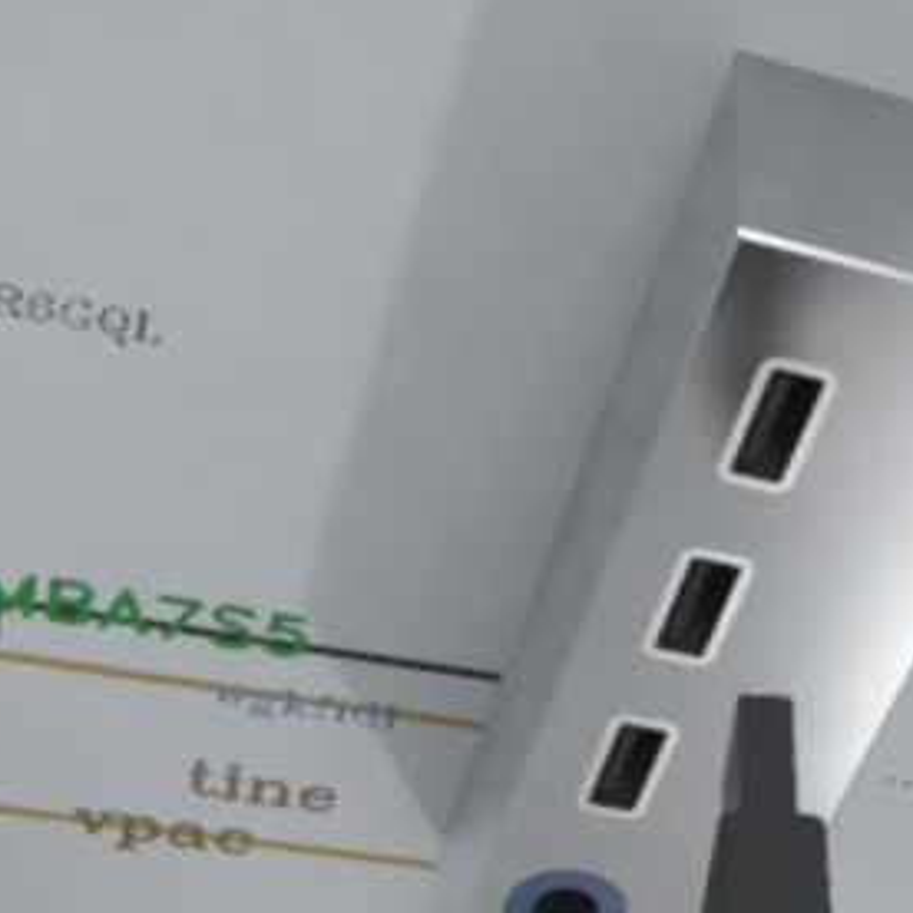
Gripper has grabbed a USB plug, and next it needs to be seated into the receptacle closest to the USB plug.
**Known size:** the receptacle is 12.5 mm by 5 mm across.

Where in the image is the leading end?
(756, 741)
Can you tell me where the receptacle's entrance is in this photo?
(697, 607)
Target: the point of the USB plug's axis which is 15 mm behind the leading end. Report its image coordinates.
(760, 910)
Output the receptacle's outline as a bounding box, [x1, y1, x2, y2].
[652, 555, 743, 658]
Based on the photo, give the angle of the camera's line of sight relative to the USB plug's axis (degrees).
52°
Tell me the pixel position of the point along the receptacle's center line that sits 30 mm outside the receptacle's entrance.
(689, 898)
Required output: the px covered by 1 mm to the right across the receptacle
10.8
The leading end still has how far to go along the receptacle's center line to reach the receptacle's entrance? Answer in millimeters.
19.6 mm
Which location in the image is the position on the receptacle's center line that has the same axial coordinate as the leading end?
(692, 785)
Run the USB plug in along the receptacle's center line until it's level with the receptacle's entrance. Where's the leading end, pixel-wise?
(753, 566)
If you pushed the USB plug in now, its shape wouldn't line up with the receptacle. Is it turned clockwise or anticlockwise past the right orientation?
It's turned anticlockwise past it.
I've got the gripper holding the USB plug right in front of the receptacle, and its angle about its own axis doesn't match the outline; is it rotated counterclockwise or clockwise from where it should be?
It's rotated 11° counterclockwise from where it should be.
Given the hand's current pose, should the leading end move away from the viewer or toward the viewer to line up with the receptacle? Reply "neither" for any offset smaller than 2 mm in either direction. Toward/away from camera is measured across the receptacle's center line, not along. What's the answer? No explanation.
Away
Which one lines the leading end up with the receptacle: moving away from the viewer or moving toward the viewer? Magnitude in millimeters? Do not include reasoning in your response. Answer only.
Away, 5.2 mm
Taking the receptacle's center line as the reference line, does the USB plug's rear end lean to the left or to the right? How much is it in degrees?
Right, 1°
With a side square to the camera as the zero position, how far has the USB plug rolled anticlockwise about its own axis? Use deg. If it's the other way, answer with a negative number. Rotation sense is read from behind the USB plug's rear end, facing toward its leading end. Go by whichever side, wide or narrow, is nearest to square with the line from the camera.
-8
